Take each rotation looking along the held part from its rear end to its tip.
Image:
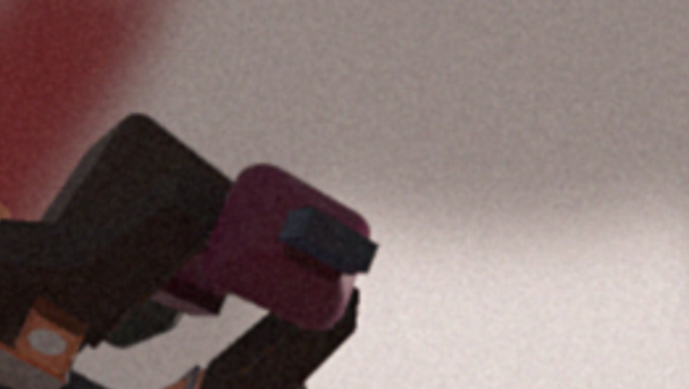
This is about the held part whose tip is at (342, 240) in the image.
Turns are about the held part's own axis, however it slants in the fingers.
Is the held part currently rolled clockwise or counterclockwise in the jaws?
Clockwise
